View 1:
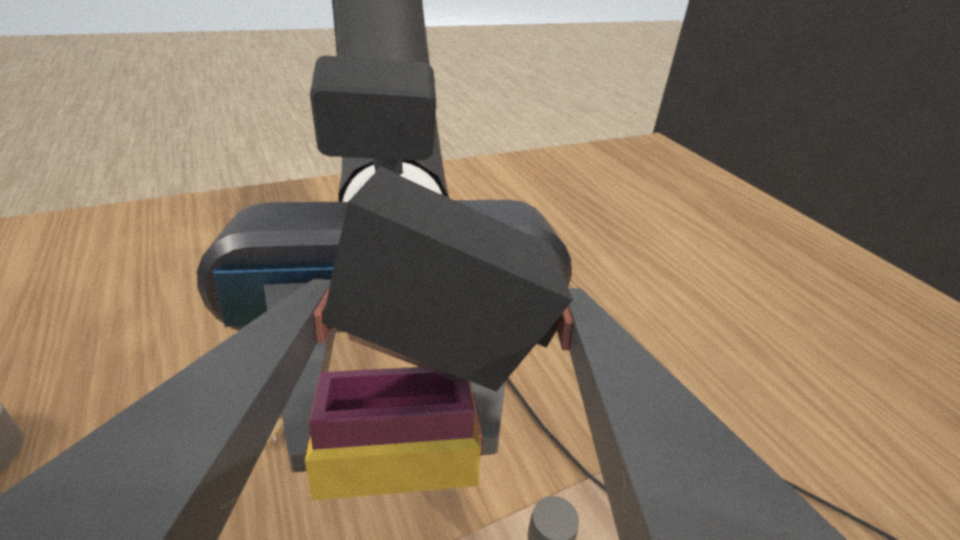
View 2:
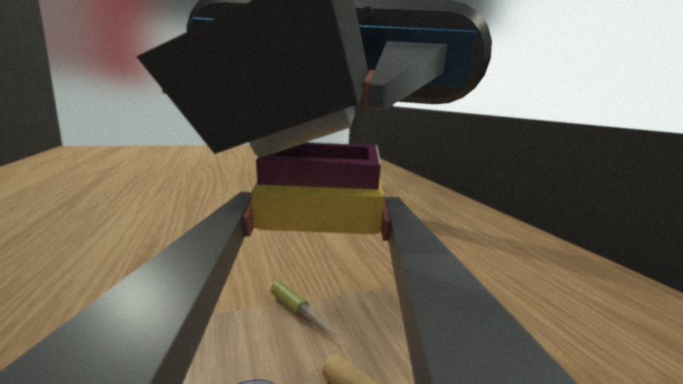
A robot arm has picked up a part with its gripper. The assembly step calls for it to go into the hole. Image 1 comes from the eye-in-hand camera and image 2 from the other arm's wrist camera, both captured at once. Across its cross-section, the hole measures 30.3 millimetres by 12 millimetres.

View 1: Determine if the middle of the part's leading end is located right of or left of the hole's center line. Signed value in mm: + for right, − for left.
+3.6

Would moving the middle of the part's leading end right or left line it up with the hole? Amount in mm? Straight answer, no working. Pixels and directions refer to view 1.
left, 3.6 mm

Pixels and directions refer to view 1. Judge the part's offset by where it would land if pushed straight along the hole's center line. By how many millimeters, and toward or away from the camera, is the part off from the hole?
6.7 mm away from the camera.

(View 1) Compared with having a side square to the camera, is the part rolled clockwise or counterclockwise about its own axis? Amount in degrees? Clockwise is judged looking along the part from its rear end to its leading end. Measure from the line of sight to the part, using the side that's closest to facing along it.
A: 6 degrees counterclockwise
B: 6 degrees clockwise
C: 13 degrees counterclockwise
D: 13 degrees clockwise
A

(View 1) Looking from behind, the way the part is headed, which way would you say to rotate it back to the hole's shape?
Counterclockwise.

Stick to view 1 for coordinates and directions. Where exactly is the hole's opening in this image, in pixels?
(393, 390)

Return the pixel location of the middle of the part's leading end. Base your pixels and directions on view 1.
(407, 350)

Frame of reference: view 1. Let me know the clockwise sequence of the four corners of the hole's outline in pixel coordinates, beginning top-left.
(330, 377), (455, 371), (460, 402), (324, 411)

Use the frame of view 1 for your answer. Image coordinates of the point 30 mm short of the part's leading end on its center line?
(458, 244)

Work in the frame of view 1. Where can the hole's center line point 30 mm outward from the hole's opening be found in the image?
(388, 277)

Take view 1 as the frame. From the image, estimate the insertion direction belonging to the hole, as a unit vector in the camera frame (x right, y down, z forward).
[-0.04, 0.90, 0.44]

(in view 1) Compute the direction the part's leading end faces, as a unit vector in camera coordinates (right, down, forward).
[-0.43, 0.84, 0.34]

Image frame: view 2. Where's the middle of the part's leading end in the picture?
(307, 137)

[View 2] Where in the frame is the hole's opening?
(320, 151)

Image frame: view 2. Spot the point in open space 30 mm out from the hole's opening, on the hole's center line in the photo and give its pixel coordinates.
(321, 47)

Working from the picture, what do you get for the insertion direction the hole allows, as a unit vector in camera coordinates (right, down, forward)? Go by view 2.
[-0.04, 0.90, 0.43]

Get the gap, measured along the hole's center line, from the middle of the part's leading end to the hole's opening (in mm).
6.5 mm

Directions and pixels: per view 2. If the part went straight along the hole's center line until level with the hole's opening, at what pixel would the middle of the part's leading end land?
(307, 158)

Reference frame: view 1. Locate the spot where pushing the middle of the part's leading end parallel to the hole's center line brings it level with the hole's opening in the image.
(408, 371)

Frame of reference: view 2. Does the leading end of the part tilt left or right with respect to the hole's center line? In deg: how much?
right, 23 degrees

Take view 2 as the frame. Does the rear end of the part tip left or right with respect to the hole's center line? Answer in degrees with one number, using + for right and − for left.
-23
